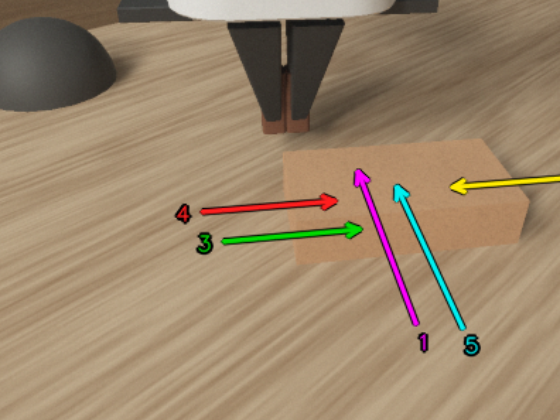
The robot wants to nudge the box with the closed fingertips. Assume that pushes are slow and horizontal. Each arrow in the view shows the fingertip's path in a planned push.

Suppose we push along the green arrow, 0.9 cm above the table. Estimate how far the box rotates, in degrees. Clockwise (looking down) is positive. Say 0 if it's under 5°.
-13

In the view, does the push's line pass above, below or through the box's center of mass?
Below it

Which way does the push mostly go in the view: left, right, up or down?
right

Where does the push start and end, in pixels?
From (224, 241) to (359, 229)
